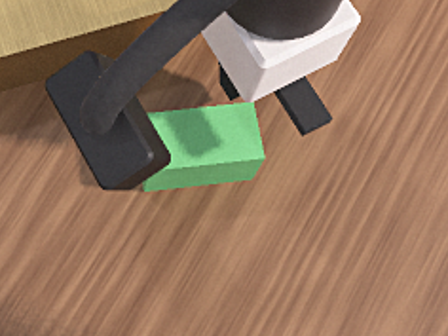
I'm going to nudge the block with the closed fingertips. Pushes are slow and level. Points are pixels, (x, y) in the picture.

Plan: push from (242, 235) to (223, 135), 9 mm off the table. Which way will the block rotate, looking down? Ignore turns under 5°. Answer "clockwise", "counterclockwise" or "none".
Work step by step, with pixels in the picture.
In the picture, it goes mostly up.
The center of mass is at (197, 147). Projected to the push's height, it's at (196, 152).
The push's line passes right of the center of mass.
Pushing up, right of the center of mass, turns it counterclockwise.
Answer: counterclockwise
